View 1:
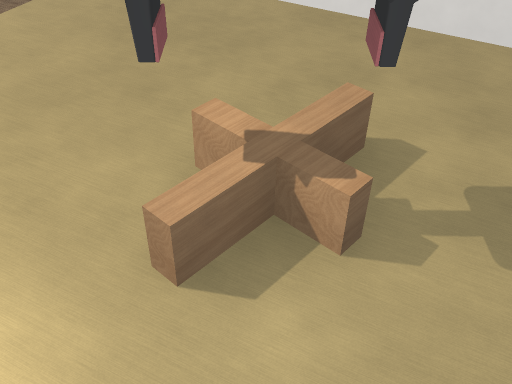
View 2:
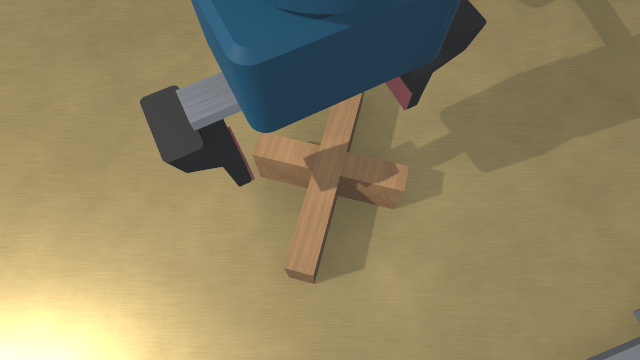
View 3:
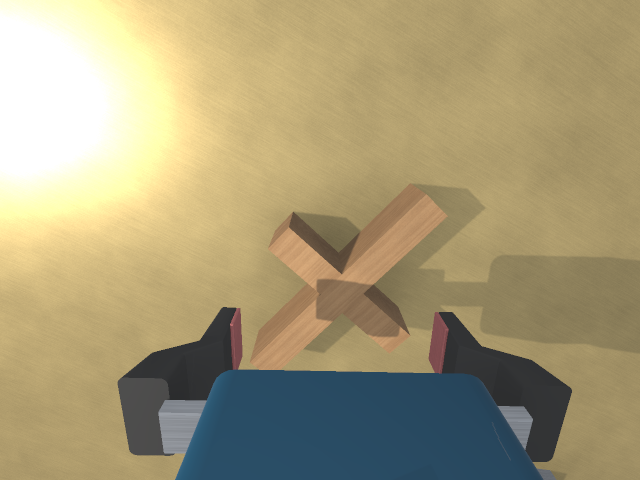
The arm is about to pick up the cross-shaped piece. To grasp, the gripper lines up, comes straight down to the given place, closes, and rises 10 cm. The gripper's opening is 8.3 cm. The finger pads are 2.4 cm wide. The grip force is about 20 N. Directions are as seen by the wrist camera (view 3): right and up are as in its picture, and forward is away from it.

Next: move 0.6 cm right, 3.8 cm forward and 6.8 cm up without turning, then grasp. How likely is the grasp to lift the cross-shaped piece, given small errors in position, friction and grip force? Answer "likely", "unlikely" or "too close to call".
unlikely

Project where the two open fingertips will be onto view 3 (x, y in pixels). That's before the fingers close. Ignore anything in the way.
(268, 189) and (421, 192)

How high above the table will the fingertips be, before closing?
2.0 cm

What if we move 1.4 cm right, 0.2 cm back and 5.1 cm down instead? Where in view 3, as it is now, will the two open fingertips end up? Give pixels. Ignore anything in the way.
(272, 451) and (464, 454)

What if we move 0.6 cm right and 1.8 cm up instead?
(256, 290) and (445, 294)

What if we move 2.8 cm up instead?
(241, 266) and (431, 271)

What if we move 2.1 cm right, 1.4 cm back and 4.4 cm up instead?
(287, 229) and (495, 233)

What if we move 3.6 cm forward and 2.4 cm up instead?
(256, 270) and (411, 273)

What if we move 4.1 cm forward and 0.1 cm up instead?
(257, 311) and (408, 314)

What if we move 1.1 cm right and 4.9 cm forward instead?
(279, 310) and (425, 313)

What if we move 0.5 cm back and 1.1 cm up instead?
(239, 307) and (435, 311)
